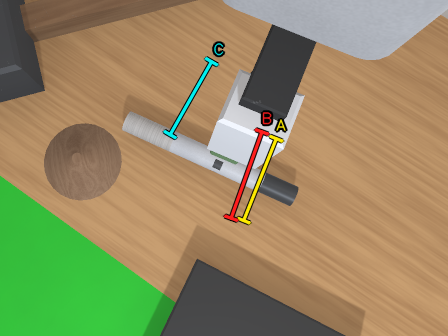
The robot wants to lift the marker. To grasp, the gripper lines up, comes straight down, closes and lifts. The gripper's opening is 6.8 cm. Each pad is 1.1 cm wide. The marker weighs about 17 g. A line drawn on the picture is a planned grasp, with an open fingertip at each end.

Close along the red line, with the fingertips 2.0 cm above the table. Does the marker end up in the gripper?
No.
